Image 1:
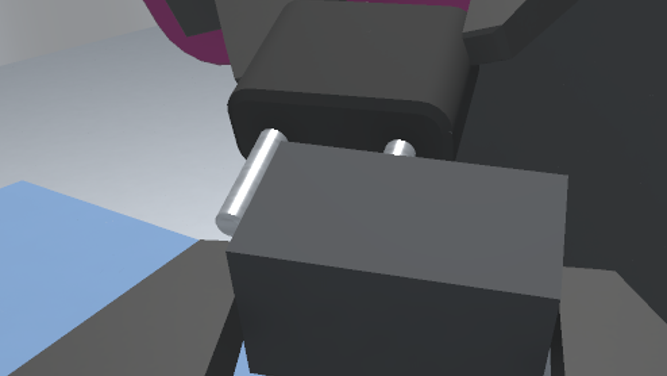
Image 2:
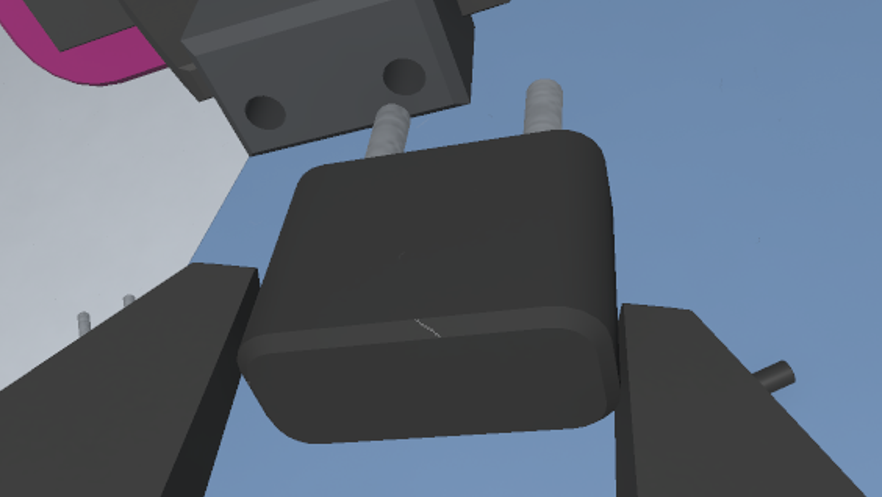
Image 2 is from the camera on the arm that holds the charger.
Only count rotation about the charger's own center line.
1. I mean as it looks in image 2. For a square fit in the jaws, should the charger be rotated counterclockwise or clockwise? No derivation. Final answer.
clockwise

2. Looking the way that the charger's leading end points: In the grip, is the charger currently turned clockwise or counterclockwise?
counterclockwise

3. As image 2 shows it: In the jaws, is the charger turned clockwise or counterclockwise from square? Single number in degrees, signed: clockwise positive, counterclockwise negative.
-16

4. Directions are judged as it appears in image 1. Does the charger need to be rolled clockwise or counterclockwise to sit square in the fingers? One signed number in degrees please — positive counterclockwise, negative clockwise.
16
